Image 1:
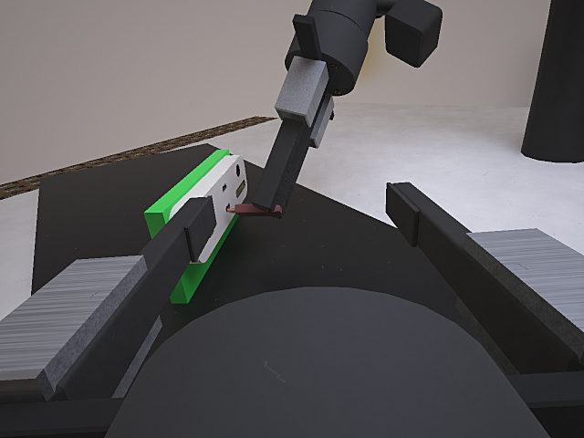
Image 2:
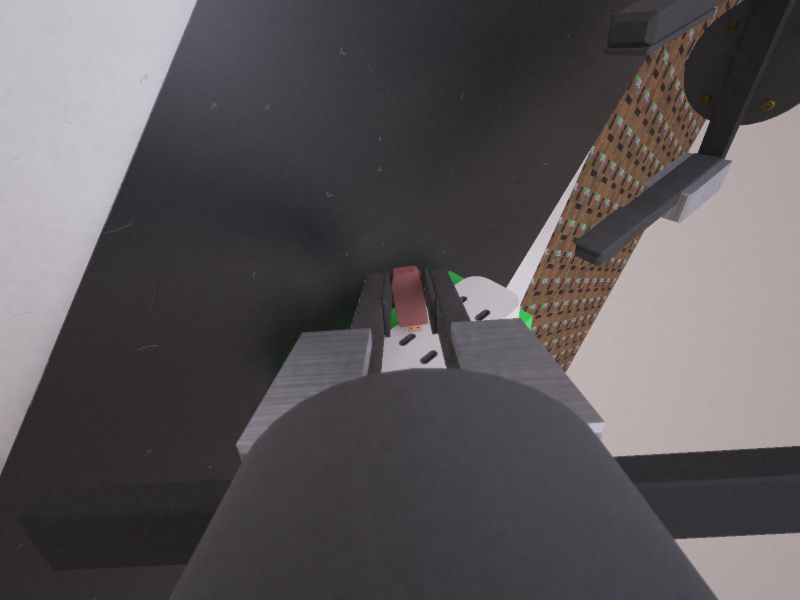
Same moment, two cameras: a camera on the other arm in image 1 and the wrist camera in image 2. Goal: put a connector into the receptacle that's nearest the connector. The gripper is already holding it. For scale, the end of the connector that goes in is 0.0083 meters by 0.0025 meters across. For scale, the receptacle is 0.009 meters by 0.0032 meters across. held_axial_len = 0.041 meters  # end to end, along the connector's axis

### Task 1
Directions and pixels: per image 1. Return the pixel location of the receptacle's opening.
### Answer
[227, 207]
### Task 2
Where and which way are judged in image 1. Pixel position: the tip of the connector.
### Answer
[229, 210]
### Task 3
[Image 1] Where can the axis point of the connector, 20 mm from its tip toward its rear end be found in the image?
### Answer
[254, 210]
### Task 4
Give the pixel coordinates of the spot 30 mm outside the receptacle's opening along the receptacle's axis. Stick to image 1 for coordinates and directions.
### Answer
[265, 206]
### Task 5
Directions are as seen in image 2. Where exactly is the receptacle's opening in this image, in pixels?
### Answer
[407, 339]
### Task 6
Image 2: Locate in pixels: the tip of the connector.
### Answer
[415, 330]
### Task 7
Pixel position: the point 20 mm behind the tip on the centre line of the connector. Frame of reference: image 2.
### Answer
[410, 303]
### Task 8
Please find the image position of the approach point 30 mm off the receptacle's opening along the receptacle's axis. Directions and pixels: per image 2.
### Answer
[399, 297]
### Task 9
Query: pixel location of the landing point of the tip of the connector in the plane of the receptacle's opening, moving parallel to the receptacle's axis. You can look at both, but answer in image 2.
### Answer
[415, 333]
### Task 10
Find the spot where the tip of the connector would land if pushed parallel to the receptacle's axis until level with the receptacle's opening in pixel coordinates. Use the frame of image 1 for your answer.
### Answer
[225, 210]
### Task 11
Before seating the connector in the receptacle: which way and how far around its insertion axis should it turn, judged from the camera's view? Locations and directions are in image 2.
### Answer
counterclockwise 38°
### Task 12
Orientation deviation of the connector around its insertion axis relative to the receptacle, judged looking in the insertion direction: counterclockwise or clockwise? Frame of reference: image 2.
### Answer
clockwise
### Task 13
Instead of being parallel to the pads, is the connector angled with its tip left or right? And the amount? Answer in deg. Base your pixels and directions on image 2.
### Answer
5° right
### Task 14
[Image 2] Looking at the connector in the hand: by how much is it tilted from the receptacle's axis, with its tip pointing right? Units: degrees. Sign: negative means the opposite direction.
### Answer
0
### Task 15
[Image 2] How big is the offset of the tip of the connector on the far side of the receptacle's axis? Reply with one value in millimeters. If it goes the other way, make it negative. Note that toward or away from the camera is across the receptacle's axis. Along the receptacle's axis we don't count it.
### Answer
3.2
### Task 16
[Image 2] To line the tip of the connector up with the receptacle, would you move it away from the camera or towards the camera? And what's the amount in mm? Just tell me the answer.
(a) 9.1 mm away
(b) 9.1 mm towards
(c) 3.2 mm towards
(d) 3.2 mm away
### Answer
c
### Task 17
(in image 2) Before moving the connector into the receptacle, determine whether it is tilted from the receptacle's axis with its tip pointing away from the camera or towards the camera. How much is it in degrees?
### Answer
0°
